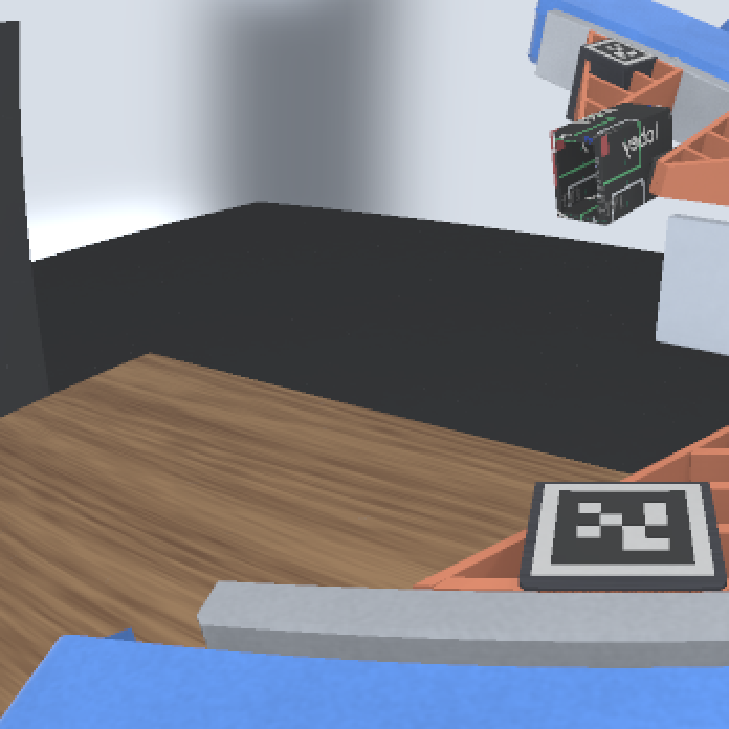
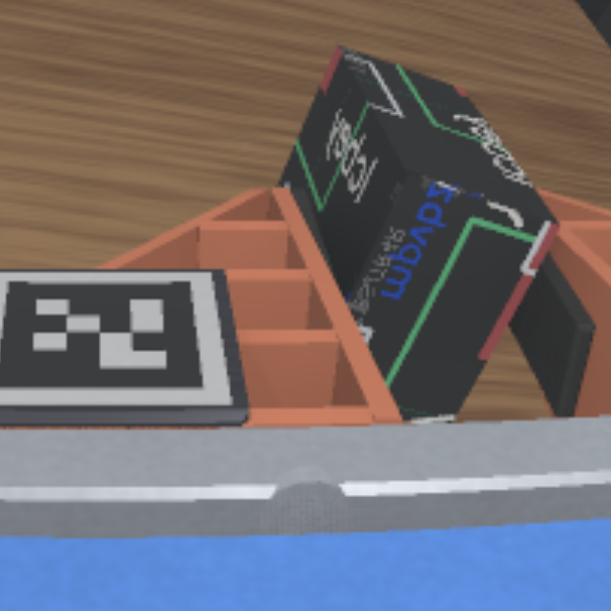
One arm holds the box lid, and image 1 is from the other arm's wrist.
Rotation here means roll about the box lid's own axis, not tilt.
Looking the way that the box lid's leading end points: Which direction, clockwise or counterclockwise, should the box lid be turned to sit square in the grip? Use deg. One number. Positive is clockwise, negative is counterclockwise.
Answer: -18

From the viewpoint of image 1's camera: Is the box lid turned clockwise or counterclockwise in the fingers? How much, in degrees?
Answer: Counterclockwise, 18°

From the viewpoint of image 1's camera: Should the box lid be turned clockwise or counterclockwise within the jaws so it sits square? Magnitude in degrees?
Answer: Clockwise, 18°
